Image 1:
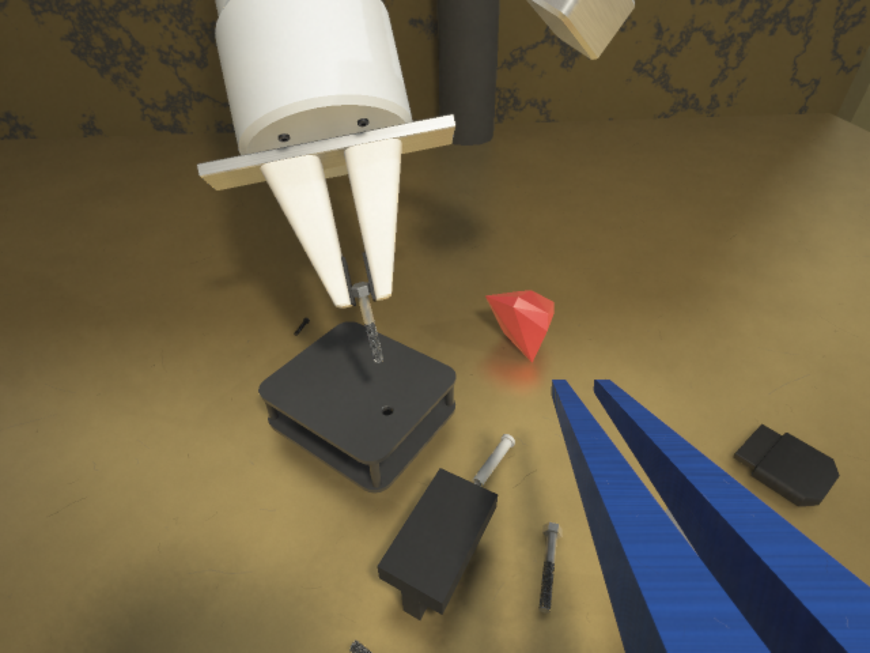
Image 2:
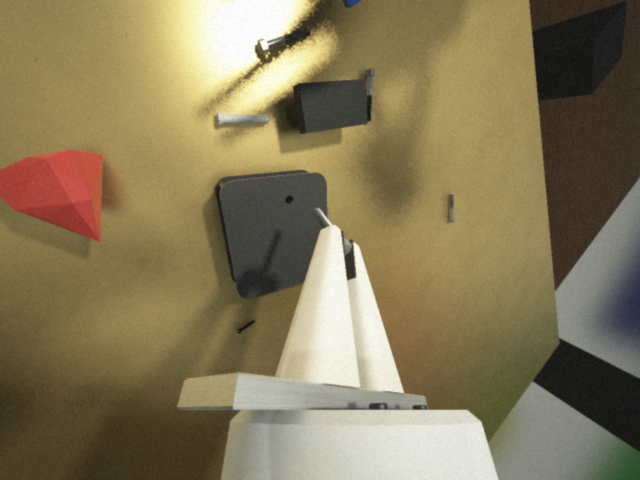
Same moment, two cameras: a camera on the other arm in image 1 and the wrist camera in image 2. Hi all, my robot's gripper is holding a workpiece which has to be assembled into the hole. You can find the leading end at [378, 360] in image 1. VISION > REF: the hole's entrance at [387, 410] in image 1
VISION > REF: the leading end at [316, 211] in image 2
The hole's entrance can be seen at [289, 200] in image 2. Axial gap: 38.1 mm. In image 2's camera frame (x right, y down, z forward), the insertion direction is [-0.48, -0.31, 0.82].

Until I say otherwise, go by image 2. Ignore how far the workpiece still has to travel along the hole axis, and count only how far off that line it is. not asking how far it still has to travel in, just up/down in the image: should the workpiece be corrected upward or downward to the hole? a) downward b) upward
a
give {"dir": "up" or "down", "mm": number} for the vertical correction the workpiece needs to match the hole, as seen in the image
{"dir": "down", "mm": 1.1}
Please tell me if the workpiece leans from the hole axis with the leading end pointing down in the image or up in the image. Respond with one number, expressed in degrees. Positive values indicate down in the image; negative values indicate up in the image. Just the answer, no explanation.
-17
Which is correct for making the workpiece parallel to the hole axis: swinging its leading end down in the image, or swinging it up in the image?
Down
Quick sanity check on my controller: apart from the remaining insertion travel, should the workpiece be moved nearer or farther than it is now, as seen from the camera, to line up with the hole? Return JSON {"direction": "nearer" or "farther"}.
{"direction": "nearer"}
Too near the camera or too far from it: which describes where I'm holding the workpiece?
Too far from it.
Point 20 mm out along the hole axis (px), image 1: [384, 384]
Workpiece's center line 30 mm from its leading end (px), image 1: [364, 303]
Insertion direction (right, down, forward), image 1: [0.01, 0.77, 0.63]
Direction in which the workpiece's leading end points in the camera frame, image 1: [0.17, 0.89, 0.41]
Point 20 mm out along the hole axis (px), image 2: [300, 205]
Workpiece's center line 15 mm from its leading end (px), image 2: [325, 224]
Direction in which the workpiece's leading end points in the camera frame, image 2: [-0.37, -0.58, 0.73]
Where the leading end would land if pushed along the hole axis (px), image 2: [292, 199]
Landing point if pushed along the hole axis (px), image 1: [384, 412]
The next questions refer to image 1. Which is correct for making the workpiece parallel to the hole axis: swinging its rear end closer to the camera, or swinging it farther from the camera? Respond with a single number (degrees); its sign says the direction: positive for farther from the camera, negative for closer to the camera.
-16
